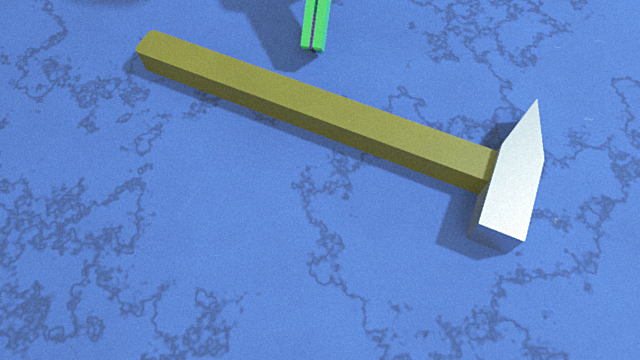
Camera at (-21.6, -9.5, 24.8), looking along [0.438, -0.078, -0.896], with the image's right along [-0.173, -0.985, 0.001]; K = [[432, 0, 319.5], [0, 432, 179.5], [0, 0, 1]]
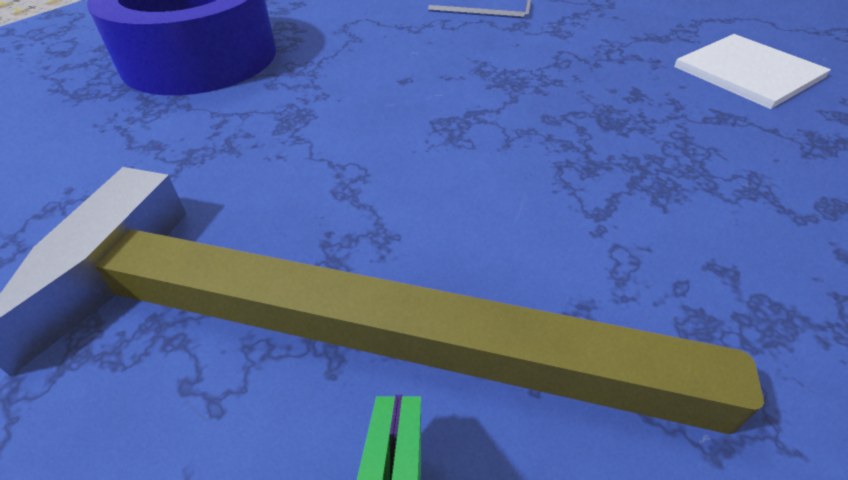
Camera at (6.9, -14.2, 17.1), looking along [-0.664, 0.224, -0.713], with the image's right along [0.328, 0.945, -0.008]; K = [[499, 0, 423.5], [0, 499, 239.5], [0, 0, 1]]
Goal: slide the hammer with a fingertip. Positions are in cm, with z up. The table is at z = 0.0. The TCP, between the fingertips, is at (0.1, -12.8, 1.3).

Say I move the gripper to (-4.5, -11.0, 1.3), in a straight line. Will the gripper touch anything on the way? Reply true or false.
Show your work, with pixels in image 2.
Path of the gripper's tip: (399, 429) to (409, 305)
Height above the table: 1.3 cm to 1.3 cm
After 2.8 cm, a finger hits the hammer at (421, 337).
Answer: true

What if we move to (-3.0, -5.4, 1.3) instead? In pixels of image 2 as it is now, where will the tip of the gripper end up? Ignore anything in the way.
(556, 297)
